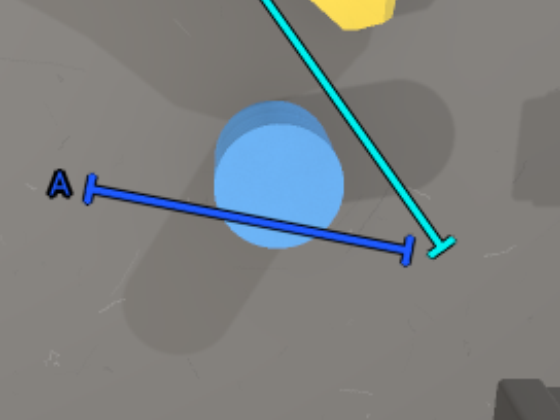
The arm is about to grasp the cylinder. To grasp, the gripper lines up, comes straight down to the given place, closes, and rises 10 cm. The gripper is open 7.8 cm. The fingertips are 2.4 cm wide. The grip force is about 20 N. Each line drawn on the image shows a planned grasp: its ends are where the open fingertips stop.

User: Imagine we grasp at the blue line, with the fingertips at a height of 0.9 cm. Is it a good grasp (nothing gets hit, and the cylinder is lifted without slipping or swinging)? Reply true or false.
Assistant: true
